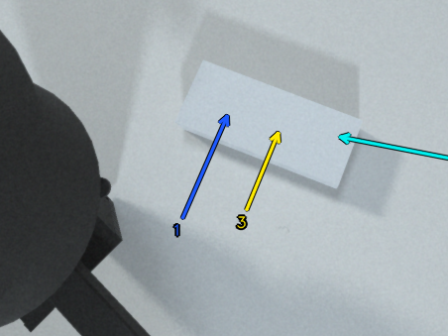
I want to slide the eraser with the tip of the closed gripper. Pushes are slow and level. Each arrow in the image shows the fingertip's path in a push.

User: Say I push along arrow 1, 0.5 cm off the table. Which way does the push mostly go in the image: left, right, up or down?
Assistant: up

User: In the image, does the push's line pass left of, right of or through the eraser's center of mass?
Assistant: Left of it

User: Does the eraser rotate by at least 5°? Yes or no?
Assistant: Yes
